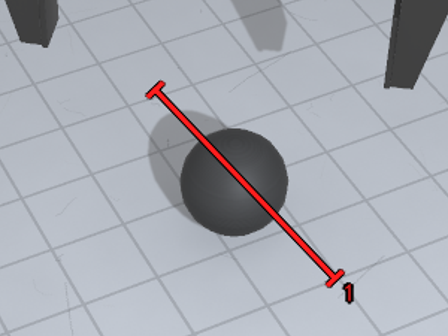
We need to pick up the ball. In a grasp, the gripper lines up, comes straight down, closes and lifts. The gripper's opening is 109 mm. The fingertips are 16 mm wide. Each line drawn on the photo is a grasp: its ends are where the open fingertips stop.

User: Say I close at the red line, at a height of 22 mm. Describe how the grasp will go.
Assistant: It's held firmly, and lifts cleanly.
